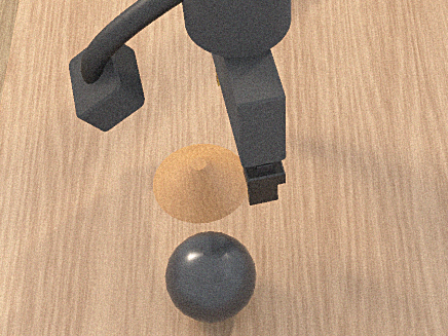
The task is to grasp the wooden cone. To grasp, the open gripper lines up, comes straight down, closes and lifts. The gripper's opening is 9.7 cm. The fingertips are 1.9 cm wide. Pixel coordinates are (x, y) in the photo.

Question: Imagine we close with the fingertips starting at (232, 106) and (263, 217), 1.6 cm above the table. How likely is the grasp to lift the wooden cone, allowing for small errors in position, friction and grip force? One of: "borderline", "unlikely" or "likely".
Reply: unlikely
